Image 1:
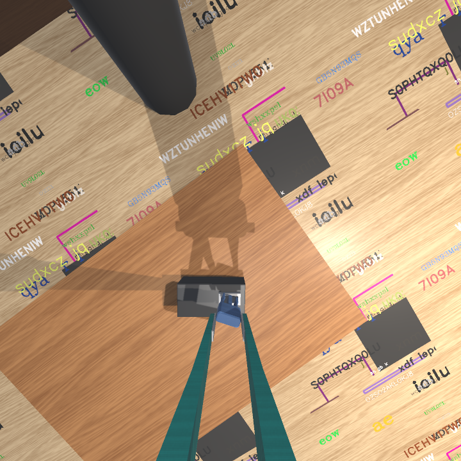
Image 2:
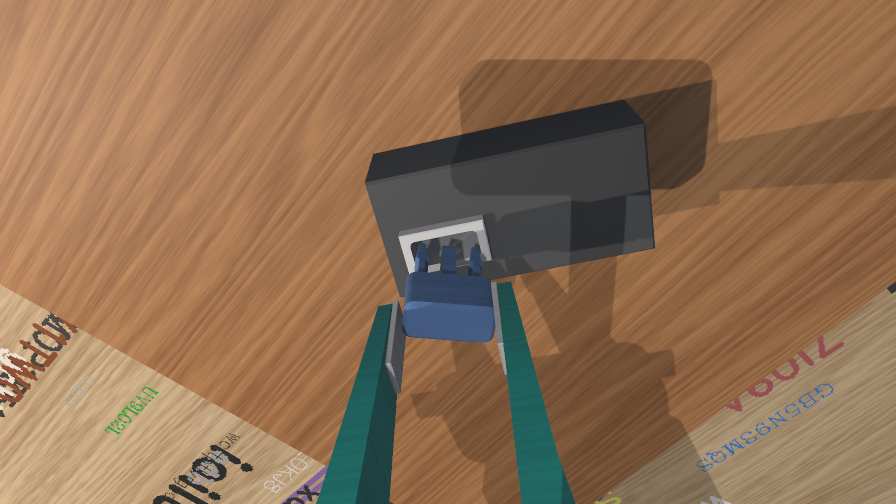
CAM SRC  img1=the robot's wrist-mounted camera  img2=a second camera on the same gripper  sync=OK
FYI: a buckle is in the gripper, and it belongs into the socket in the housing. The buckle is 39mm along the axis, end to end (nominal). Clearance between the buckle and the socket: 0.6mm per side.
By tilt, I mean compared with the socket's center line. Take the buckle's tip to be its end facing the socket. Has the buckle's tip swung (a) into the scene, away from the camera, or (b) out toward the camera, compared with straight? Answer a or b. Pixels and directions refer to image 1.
b
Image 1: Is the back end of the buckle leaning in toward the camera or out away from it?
away
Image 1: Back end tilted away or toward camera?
away
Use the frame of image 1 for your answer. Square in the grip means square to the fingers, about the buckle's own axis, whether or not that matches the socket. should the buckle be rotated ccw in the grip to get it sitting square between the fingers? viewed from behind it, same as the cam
yes
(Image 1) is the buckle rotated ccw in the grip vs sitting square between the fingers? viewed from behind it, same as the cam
no
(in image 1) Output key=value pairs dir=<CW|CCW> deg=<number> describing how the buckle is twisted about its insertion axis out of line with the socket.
dir=CW deg=18
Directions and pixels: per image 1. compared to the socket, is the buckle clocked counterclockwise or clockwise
clockwise
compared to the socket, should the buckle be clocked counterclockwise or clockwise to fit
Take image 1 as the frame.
counterclockwise
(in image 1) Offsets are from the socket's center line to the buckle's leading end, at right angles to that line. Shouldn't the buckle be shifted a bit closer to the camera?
No
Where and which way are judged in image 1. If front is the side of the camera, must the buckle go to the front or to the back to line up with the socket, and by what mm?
To the back, 2.4 mm.
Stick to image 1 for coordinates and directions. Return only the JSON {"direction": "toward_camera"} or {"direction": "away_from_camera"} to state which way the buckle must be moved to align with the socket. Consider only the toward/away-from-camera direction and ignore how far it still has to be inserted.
{"direction": "away_from_camera"}
